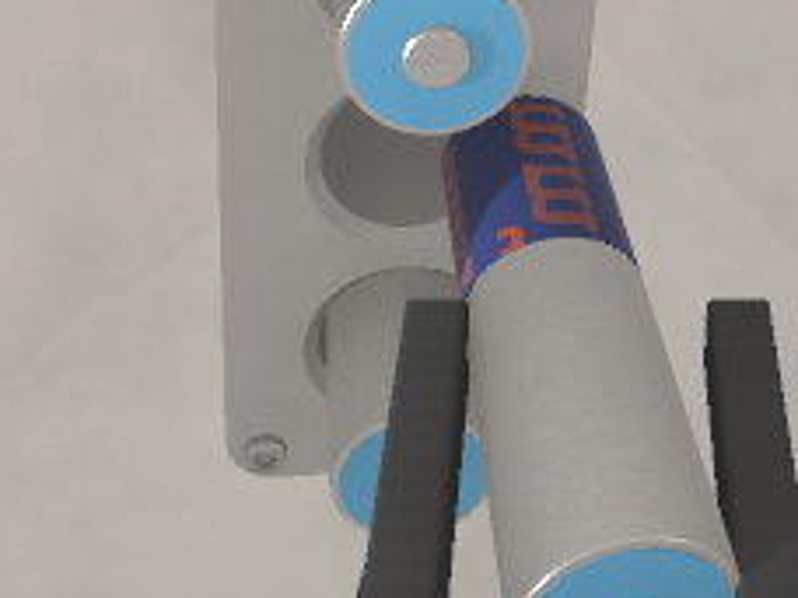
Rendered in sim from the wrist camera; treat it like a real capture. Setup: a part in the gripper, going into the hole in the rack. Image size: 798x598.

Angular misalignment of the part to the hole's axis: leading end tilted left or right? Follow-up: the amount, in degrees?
0 degrees

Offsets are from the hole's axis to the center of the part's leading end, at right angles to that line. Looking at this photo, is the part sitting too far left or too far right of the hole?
It's sitting too far right.

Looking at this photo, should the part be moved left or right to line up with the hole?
It should be moved left.

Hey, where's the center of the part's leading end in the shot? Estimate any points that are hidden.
[520, 161]

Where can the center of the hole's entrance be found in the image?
[410, 163]

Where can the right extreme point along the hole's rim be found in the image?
[498, 146]

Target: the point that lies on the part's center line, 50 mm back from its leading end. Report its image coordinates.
[588, 451]

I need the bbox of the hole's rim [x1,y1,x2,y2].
[320, 87, 498, 235]

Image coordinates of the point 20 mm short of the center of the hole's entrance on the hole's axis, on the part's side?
[422, 260]

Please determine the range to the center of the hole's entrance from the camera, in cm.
18.4 cm

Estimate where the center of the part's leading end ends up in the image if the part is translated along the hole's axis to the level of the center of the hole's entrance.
[517, 150]

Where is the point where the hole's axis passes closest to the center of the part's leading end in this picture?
[412, 175]

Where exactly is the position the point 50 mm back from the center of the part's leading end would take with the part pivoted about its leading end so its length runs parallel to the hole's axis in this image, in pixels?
[590, 449]
